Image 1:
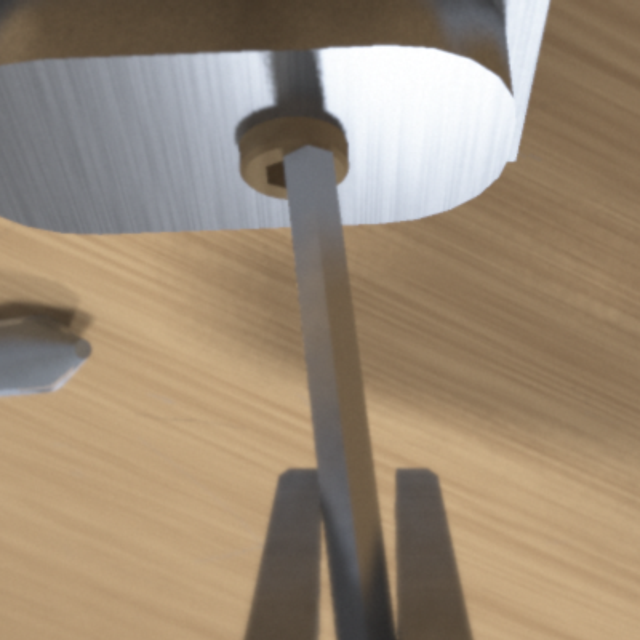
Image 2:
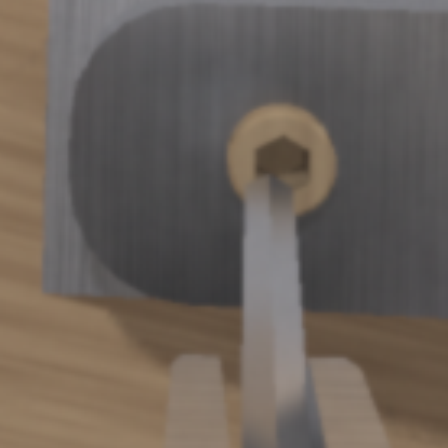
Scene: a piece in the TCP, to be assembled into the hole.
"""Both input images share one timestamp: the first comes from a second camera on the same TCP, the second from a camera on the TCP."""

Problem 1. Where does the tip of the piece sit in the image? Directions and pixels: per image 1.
(308, 161)
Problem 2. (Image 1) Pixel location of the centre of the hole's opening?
(294, 174)
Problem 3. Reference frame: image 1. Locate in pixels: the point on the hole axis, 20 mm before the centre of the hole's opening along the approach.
(304, 424)
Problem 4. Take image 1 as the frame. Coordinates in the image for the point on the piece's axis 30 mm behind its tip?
(353, 536)
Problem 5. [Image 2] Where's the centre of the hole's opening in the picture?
(282, 166)
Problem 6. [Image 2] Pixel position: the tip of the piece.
(268, 197)
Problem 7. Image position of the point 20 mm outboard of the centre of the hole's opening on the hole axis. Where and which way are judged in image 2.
(311, 269)
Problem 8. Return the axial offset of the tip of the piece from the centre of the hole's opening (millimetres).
0.4 mm
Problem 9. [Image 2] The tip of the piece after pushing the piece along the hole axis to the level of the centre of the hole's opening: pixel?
(268, 195)
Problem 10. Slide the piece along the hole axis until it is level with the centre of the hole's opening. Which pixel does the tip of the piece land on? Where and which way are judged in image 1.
(308, 156)
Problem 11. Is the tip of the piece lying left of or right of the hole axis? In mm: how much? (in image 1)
right, 1.0 mm
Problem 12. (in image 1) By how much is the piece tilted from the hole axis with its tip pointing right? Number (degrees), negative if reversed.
-3
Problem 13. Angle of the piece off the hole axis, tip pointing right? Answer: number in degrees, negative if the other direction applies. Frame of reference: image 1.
-3
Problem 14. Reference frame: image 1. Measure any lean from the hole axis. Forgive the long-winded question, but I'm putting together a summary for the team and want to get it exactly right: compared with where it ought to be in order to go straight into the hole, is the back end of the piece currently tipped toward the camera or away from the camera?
Toward
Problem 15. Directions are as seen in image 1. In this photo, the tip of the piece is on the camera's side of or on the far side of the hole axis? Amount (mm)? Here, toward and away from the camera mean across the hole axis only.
camera's side, 2.3 mm
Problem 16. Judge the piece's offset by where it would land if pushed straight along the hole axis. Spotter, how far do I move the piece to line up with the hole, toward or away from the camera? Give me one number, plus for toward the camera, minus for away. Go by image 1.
-2.3 mm
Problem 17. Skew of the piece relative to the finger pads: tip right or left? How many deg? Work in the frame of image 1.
left, 6°
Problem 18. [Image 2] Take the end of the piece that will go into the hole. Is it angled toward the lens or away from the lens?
Toward the lens
